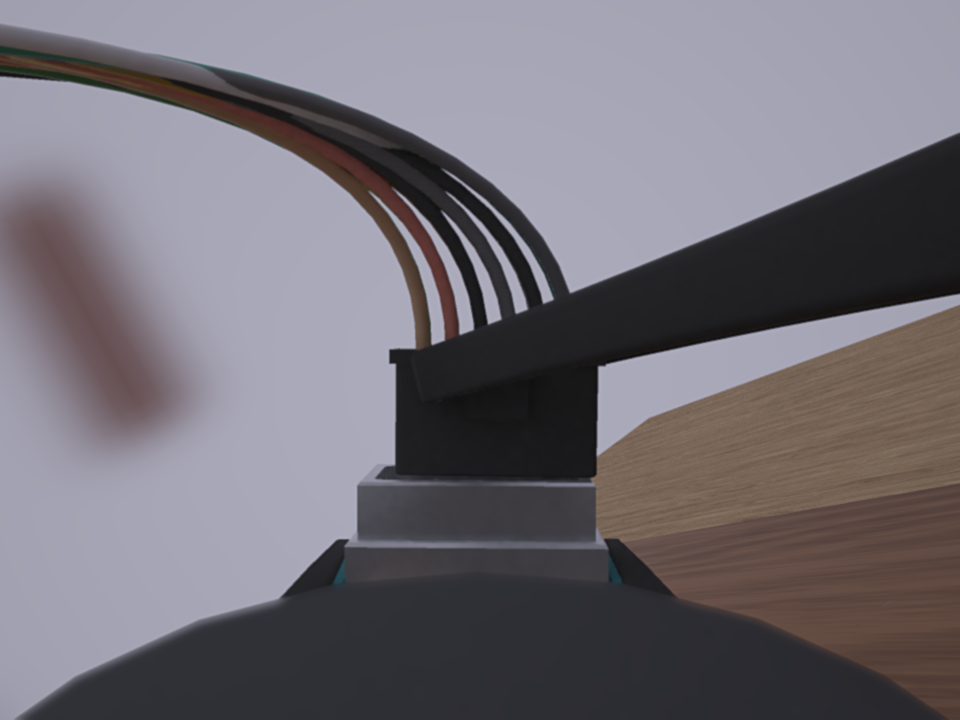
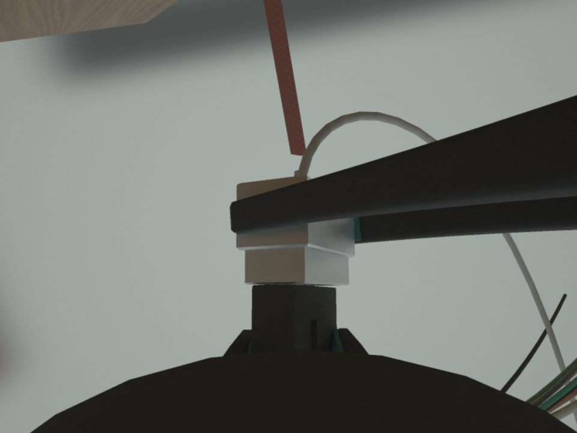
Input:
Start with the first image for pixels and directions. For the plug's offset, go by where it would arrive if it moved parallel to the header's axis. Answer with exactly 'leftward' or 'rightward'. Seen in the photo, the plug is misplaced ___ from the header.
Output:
rightward
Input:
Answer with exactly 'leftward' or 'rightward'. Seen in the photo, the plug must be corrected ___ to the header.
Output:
leftward
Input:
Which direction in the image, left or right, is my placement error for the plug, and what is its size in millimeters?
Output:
Right, 2.6 mm
